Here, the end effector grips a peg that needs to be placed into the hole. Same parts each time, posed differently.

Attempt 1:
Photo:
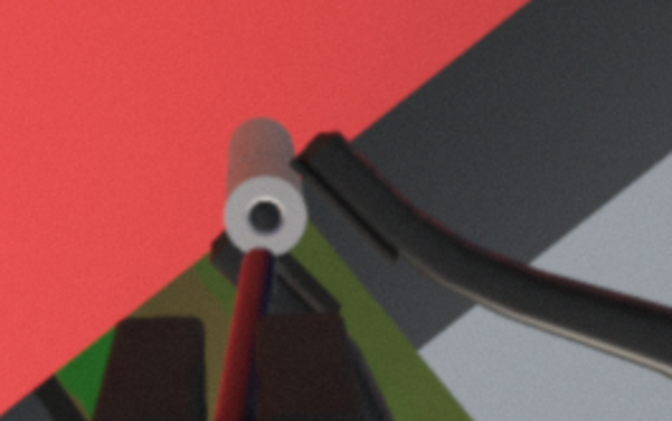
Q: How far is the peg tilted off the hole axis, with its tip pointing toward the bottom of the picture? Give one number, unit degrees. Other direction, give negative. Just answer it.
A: -3
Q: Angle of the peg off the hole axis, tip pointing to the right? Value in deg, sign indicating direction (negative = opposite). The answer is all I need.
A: 3
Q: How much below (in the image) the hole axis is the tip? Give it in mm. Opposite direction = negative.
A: 1.0
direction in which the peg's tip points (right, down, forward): [0.06, -0.34, 0.94]

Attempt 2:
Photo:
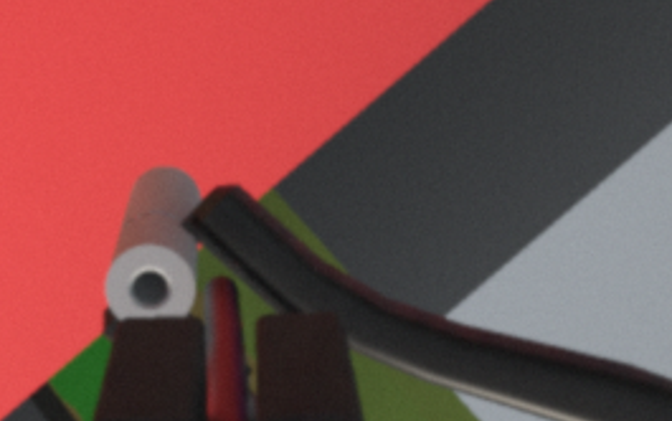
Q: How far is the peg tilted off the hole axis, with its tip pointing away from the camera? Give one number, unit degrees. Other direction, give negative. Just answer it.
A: 1
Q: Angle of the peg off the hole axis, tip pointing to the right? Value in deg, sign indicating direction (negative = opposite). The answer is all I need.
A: -1
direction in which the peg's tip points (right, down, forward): [-0.03, -0.27, 0.96]

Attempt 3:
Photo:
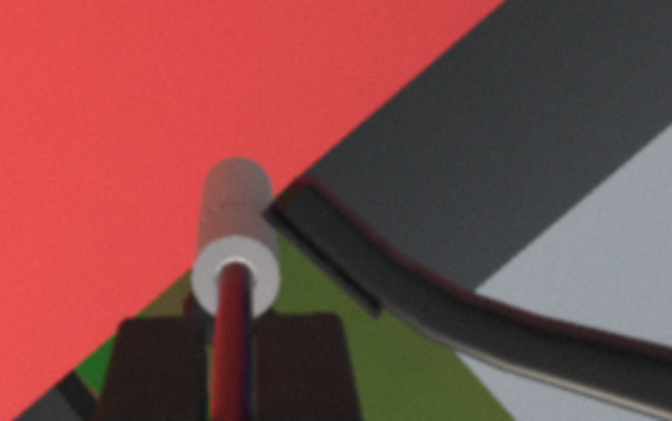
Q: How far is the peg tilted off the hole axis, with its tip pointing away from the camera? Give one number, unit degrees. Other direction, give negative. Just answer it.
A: 0
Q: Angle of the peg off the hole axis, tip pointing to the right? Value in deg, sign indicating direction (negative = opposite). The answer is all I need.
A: 0
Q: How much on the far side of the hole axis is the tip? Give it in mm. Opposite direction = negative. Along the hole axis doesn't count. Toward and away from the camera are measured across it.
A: -1.7
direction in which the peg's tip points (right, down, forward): [0.00, -0.30, 0.95]

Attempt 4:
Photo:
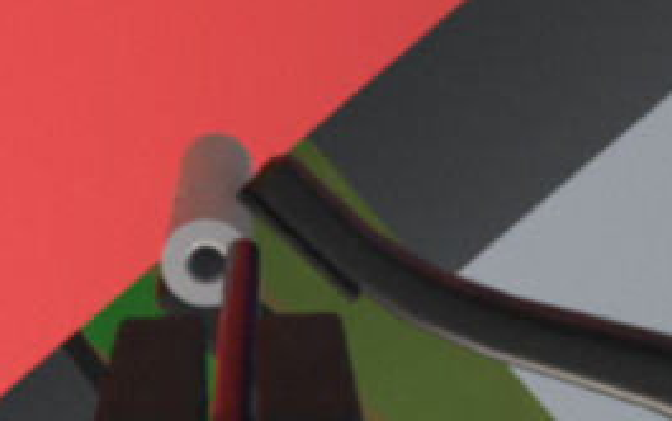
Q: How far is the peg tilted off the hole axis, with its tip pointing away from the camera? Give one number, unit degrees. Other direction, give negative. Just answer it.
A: -2
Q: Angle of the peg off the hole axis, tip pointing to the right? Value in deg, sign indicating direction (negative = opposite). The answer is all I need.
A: 0
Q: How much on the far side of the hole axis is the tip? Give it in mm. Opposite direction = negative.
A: -1.9
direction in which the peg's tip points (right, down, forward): [0.02, -0.37, 0.93]

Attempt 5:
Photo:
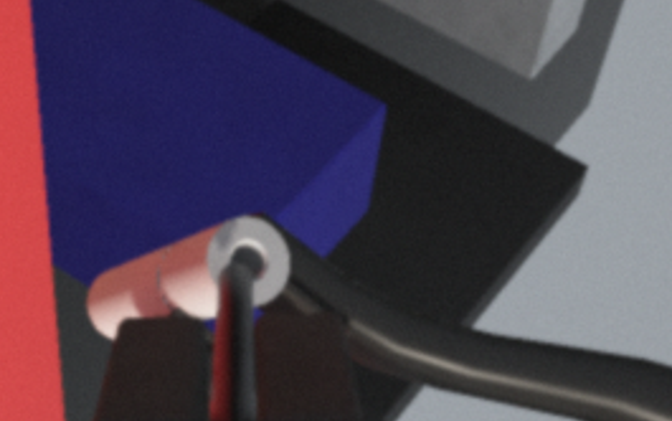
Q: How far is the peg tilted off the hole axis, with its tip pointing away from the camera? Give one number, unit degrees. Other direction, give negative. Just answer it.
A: 29
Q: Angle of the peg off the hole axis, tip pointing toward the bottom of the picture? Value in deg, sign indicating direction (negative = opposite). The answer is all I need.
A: -15
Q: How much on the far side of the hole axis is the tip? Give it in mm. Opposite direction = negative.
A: -3.6
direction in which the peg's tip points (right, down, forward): [0.00, -0.30, 0.95]

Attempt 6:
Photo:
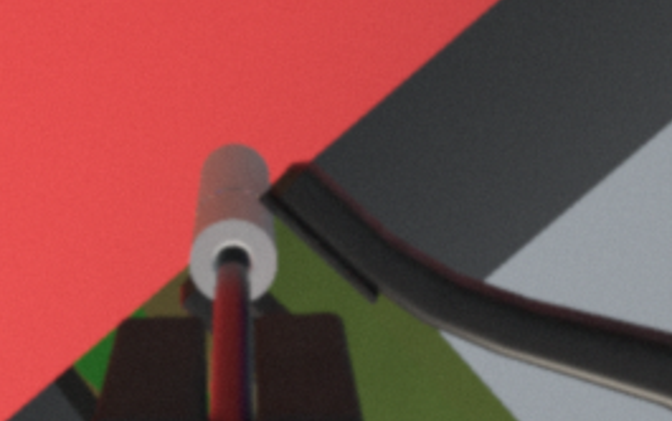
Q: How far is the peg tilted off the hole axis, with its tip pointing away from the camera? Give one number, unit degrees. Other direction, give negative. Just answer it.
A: 0
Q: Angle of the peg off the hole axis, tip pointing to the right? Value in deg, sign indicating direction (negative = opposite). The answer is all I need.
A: 0
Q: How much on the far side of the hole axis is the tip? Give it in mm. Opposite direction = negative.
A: 0.1
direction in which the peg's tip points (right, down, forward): [0.00, -0.30, 0.95]

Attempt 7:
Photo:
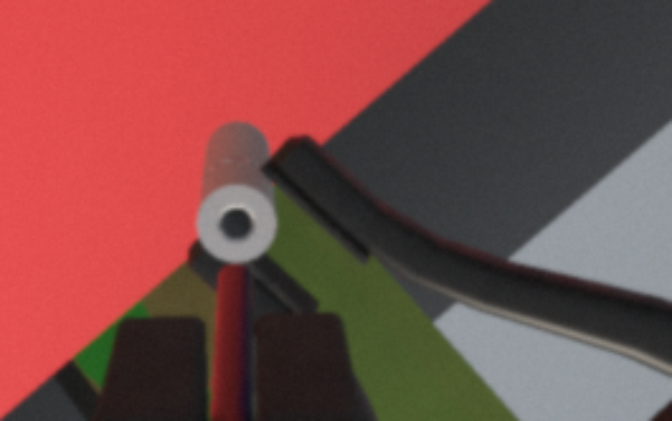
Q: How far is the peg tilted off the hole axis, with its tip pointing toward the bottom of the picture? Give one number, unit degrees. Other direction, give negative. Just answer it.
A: 0
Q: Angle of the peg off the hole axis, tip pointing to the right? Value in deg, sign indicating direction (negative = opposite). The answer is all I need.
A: 0
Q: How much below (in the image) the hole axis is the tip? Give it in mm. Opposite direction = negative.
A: 0.0
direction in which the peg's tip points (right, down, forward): [0.00, -0.30, 0.95]
